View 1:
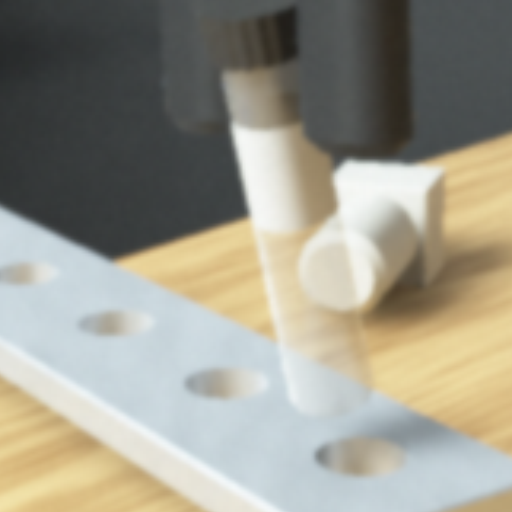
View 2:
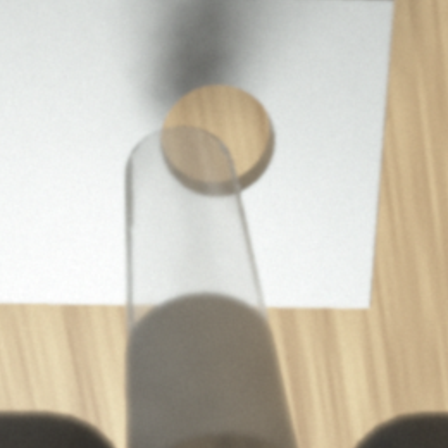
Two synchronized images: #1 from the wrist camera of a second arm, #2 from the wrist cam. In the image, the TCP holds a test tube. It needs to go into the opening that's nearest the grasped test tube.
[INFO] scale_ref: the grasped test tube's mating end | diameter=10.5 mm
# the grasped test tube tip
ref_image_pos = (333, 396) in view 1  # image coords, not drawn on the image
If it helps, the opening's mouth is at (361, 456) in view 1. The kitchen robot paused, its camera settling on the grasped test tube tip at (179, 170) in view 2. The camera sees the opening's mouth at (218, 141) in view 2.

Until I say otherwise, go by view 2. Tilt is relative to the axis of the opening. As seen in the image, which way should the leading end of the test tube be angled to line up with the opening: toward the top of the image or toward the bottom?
bottom
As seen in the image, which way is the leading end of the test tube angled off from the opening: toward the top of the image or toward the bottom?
top
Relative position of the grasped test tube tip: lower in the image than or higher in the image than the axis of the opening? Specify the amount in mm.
1.0 mm lower
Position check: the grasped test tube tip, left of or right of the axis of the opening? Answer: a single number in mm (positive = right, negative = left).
-4.2
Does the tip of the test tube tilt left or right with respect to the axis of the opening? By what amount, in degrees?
1 degree left
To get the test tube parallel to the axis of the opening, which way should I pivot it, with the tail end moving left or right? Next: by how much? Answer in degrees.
1 degree left
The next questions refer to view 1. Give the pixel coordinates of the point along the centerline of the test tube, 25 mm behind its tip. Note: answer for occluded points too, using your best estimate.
(297, 220)
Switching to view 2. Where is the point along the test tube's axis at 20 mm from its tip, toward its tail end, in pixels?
(194, 299)
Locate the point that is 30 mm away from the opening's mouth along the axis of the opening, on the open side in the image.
(247, 243)
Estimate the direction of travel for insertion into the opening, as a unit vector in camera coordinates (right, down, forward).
[-0.06, -0.21, 0.98]
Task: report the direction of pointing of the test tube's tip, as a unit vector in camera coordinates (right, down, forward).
[-0.08, -0.43, 0.90]
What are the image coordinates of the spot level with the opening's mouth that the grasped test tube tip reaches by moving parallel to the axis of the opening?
(177, 151)
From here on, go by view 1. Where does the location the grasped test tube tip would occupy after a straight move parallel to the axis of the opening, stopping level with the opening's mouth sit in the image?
(333, 447)
